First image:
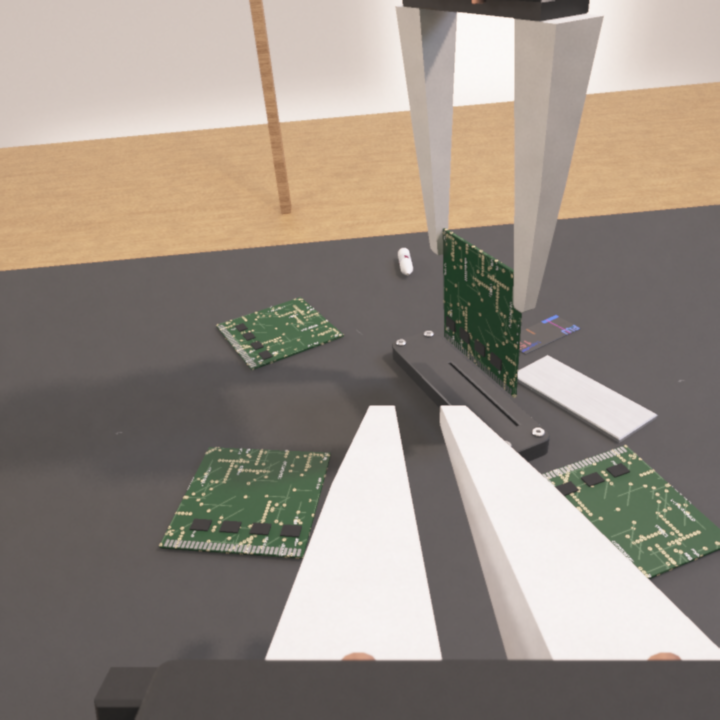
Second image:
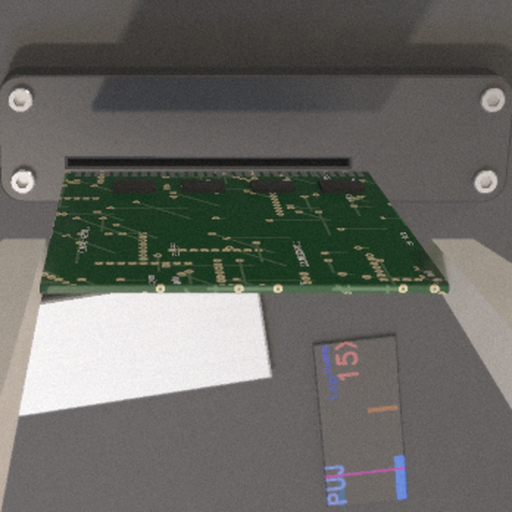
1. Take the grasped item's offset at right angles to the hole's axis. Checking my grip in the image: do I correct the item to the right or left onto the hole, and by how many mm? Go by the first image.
Right, 2 mm
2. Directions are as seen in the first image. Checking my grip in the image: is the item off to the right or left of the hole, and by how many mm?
Left, 2 mm
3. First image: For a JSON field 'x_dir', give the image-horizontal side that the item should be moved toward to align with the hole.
right
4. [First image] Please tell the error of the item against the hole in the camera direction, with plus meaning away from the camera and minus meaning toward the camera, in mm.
-1 mm
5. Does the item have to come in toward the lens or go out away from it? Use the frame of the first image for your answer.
out
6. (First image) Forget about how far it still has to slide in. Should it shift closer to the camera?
No
